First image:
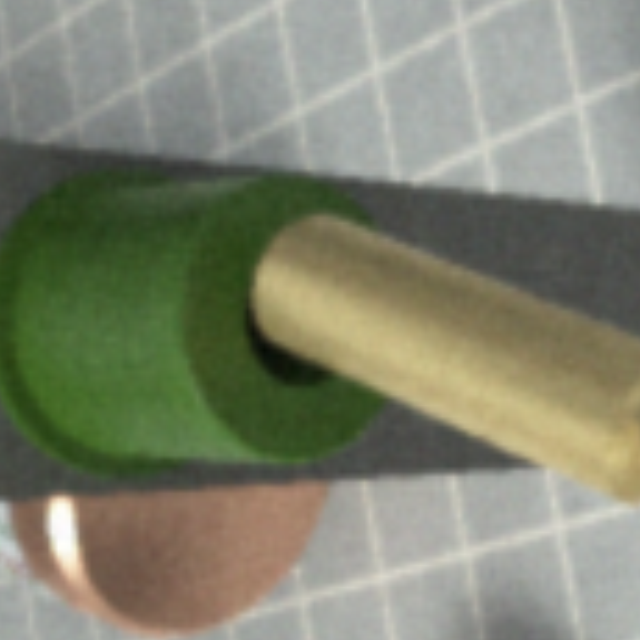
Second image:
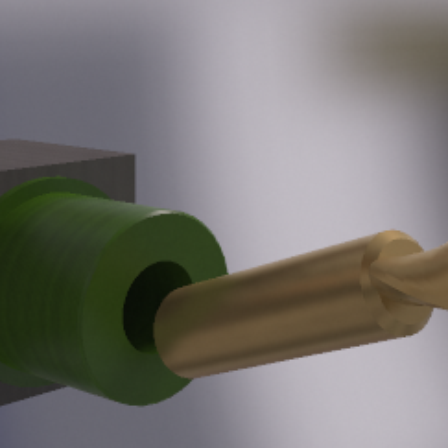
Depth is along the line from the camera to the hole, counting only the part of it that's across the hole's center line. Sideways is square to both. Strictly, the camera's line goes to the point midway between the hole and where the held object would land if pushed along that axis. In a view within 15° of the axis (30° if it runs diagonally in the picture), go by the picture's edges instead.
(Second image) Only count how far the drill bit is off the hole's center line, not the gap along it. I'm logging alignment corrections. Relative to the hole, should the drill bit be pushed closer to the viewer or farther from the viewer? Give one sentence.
It should be pushed closer to the viewer.

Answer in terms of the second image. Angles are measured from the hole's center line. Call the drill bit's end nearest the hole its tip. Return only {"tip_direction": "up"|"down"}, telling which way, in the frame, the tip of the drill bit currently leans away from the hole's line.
{"tip_direction": "down"}

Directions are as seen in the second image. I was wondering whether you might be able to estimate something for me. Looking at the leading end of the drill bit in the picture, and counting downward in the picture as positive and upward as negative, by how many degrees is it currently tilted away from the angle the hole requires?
+16°

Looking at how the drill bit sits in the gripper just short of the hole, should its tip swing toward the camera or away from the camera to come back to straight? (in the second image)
Its tip should swing 10° toward the camera.

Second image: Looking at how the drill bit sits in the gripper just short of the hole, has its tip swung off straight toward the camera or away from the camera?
Its tip has swung 10° away from the camera.

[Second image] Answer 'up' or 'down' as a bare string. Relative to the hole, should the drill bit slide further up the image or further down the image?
up

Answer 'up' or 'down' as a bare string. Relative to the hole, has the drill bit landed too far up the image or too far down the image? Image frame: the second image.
down
